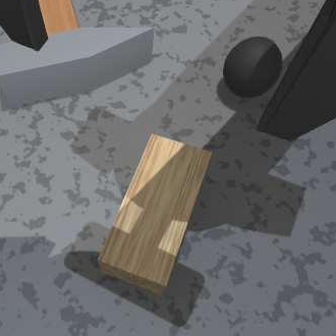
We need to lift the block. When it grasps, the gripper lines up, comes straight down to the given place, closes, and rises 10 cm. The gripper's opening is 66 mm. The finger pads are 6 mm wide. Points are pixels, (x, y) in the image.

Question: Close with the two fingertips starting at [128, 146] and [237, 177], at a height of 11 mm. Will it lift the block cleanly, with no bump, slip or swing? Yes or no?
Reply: Yes
